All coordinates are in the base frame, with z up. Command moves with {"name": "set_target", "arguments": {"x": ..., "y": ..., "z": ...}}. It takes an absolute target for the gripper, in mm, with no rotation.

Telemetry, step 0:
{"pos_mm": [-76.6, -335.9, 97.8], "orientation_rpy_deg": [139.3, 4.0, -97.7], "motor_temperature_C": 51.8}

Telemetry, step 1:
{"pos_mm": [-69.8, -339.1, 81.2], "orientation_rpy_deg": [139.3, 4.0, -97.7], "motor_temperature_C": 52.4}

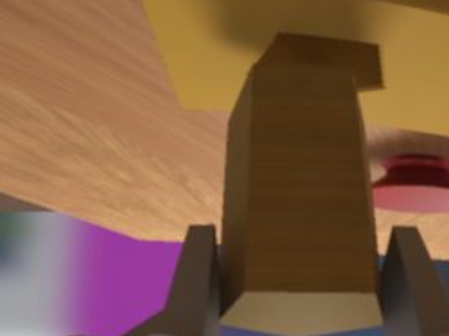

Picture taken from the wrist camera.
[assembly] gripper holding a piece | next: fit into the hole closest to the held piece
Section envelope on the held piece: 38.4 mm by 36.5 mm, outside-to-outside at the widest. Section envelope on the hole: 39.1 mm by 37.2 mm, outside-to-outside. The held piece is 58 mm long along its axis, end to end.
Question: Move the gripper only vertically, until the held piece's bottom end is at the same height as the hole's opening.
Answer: {"name": "set_target", "arguments": {"x": -69.8, "y": -339.1, "z": 68.9}}
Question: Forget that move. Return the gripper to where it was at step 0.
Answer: {"name": "set_target", "arguments": {"x": -76.6, "y": -335.9, "z": 97.8}}
